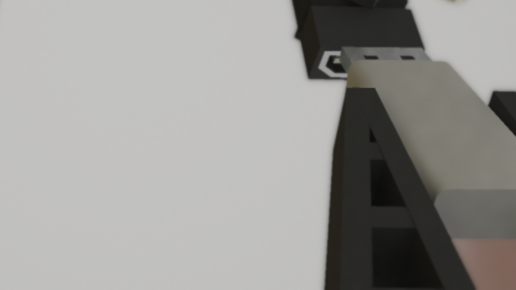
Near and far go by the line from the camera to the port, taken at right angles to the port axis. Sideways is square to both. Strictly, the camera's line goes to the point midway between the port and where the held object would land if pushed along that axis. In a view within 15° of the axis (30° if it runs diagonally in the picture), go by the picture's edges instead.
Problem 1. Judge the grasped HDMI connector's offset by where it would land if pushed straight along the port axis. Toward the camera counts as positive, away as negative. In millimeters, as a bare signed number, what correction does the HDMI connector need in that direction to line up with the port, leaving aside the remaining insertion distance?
-4.7
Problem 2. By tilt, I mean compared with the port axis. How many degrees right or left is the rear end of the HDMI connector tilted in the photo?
10° right.
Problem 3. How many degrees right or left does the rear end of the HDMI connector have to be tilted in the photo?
10° left.
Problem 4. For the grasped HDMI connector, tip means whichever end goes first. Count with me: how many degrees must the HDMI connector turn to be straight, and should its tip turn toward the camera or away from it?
23 degrees, toward the camera.
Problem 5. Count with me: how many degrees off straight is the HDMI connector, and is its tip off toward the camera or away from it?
23 degrees, away from the camera.
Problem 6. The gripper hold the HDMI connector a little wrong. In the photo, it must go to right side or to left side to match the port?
Left side
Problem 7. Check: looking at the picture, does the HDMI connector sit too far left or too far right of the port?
Too far right
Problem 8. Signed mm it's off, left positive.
-2.6 mm
